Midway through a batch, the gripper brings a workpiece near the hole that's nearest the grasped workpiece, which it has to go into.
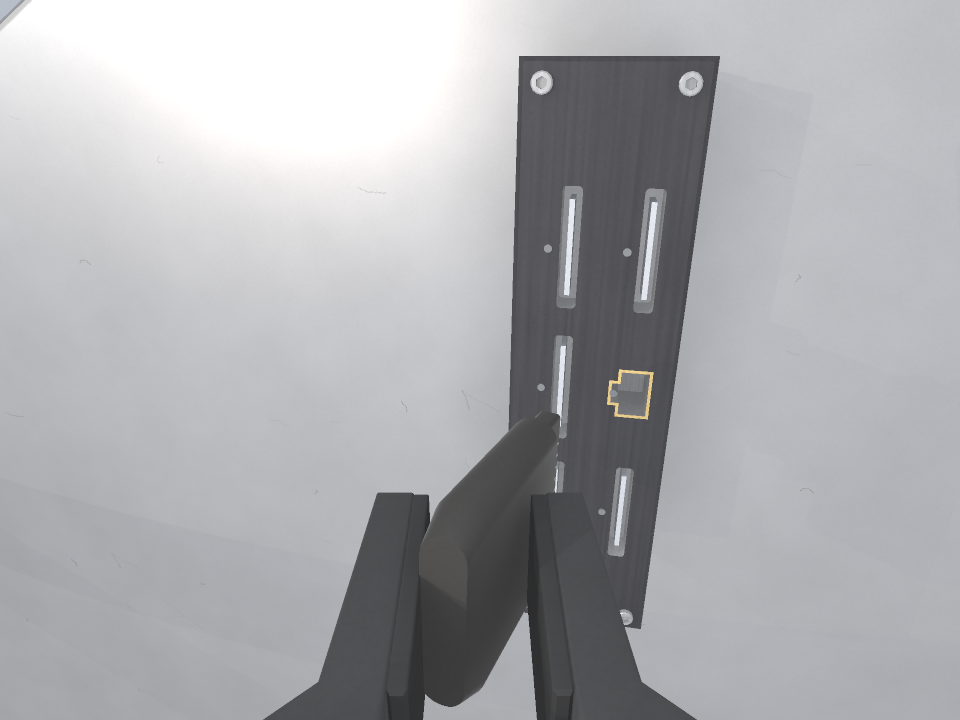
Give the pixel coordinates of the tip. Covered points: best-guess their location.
[545, 479]
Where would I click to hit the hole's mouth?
[560, 388]
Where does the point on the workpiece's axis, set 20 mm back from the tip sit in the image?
[510, 529]
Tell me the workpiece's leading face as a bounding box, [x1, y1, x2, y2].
[531, 409, 561, 545]
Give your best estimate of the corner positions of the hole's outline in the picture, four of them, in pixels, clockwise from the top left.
[554, 335], [573, 336], [566, 438], [548, 437]
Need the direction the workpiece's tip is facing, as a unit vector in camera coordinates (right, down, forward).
[0.40, -0.28, 0.87]
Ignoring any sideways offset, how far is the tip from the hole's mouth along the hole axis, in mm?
45.8 mm
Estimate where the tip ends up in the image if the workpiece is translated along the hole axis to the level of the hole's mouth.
[560, 385]
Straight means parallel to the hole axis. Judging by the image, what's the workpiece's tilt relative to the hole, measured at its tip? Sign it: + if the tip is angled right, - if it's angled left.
14°
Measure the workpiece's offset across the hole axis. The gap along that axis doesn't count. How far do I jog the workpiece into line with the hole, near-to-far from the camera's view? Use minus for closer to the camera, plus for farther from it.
+1.0 mm
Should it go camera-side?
No.
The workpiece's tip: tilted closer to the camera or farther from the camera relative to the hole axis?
Farther
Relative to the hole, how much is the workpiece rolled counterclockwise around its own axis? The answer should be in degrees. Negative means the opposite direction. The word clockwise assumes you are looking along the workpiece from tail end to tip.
0
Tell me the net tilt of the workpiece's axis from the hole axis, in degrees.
14
